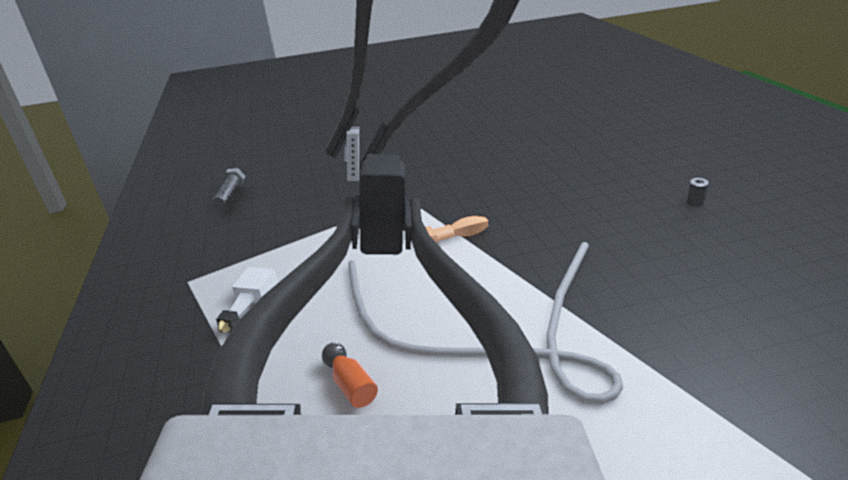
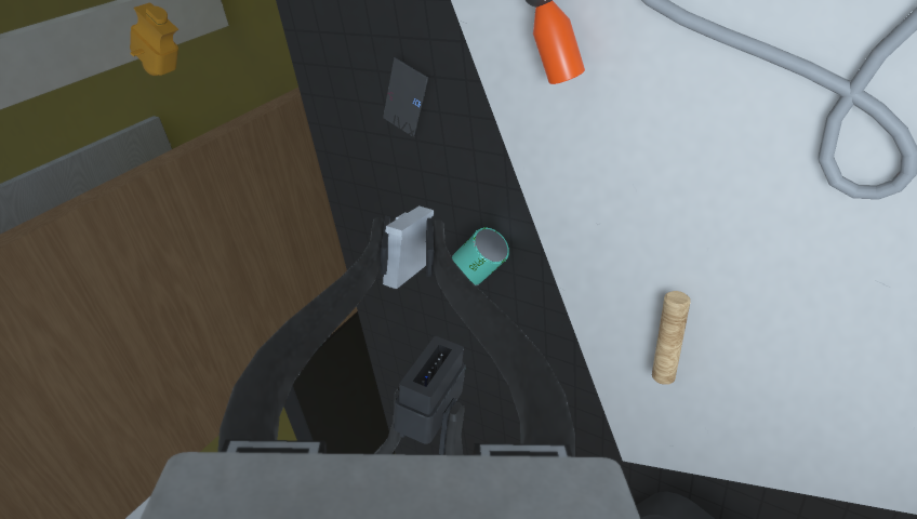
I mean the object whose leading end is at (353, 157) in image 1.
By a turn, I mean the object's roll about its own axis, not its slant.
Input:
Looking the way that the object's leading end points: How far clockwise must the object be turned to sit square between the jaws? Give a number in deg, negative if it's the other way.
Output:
-27
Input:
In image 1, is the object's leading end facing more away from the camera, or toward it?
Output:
Toward
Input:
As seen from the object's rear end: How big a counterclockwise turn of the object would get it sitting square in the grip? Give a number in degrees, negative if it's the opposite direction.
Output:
27
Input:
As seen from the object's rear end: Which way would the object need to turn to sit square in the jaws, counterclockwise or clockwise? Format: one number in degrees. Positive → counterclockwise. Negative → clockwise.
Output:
27
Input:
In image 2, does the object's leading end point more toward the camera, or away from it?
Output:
Away
